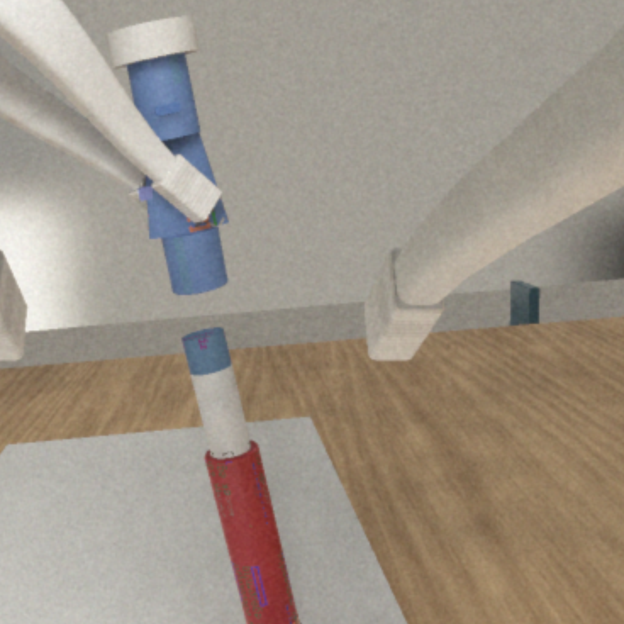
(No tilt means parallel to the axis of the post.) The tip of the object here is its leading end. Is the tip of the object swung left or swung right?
It's swung left.
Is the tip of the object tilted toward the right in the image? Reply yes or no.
no
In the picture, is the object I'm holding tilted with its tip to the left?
Yes
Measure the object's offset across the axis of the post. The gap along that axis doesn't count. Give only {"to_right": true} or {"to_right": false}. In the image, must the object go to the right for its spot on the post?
{"to_right": false}
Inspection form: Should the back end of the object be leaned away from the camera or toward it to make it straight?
The back end should be leaned 5° away from the camera.
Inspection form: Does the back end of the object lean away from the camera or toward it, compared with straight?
The back end leans 5° toward the camera.
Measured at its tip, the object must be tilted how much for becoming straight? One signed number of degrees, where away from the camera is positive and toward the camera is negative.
-5°
